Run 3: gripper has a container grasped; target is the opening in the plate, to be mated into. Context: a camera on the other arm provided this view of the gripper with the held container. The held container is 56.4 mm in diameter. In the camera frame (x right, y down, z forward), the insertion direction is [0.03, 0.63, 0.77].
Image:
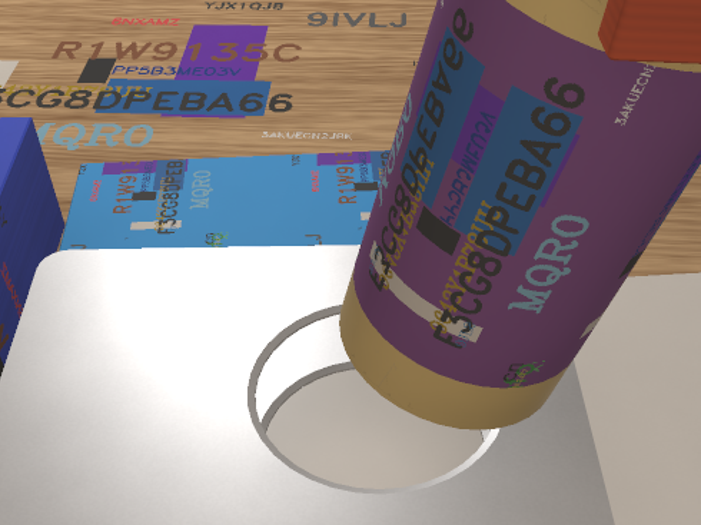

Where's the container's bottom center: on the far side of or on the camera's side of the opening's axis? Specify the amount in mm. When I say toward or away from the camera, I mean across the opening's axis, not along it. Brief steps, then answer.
Bottom at [446, 345], opening at [375, 388]
Gap along the axis ≈ 6.9 mm
Pushed straight in, it lands at [443, 364]
Its miss has a component of 28.9 px away from the camera
Scale that way ≈ 2.86 px/mm
Offset = 28.9 / 2.86 = 10.1 mm
Answer: 10.1 mm to the far side
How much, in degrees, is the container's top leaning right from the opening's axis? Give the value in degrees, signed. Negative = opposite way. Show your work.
Bottom at [446, 345]
50 mm back along its center line: [522, 182]
If it were straight, that would be at [468, 174]
The difference has a component of 55.7 px right
At about 4.89 px/mm, that's 55.7 / 4.89 = 11.4 mm
Its top leans asin(11.4 / 50) = 13° that way, so its bottom points left
Answer: 13
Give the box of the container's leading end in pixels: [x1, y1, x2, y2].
[346, 274, 544, 428]
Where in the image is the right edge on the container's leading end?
[544, 369]
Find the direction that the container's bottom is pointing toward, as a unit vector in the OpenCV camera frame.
[-0.19, 0.60, 0.77]
